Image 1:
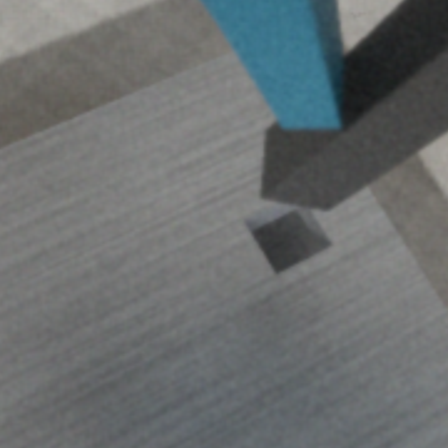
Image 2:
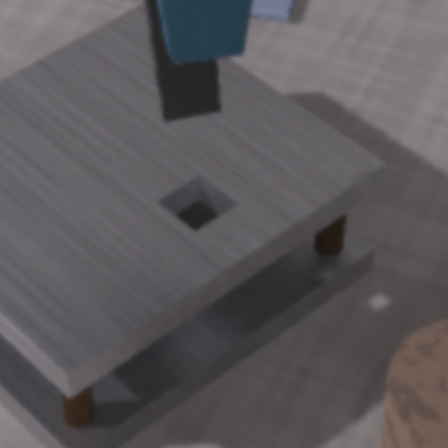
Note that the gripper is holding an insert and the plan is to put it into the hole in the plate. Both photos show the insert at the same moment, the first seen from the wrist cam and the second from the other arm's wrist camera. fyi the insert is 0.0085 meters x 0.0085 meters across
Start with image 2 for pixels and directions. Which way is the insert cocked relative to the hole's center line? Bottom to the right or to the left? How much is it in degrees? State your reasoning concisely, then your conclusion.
Bottom at (187, 95)
10 mm back along its center line: (183, 57)
If it were straight, that would be at (188, 41)
The difference has a component of 4.2 px to the left
At about 7.0 px/mm, that's 4.2 / 7.0 = 0.6 mm
Its back end leans asin(0.6 / 10) = 3° that way, so its bottom points to the right
Answer: right, 3 degrees

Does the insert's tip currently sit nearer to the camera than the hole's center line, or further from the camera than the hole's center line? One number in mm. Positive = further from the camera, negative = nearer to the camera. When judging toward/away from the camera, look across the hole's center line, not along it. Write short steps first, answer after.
Image 2: bottom at (187, 95), hole at (197, 203)
Image 1: bottom at (294, 173), hole at (288, 233)
Let g be the gap along the axis, d the offset away from image 2's camera, and s the offset to the right in image 2
s ≈ -1.6 mm
In image 2 it looks 15.9 mm out along the axis: 0.72 g + 0.69 d = 15.9
In image 1 it looks -0.7 mm across the axis (right is positive): -1.0 d + 0.04 s = -0.7
Solving: g = 21.5 mm, d = 0.6 mm
Answer: 0.6

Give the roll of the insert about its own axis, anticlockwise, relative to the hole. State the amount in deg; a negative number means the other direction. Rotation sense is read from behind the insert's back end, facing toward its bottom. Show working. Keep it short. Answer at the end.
Across its bottom, its midline runs from (163, 99) to (211, 90)
Matched to the hole, that would run from (169, 110) to (205, 80)
So it's rolled about 32° clockwise
Answer: -32

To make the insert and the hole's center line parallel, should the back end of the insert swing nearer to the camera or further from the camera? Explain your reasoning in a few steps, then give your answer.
If it were straight, the insert would be seen about 50° from end-on
It's seen about 32° from end-on
Its back end leans 50 - 32 = 18° nearer to the camera, so its bottom points further from the camera
Answer: further
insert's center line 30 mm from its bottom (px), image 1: (412, 79)
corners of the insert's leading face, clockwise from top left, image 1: (267, 137), (324, 150), (321, 207), (263, 196)
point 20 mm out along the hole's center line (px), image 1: (301, 167)
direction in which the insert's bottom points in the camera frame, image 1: [-0.47, 0.21, 0.85]
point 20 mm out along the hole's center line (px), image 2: (198, 105)
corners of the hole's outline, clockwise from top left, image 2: (157, 201), (199, 175), (237, 204), (195, 231)
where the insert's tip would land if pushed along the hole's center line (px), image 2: (186, 200)
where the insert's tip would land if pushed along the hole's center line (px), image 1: (281, 242)
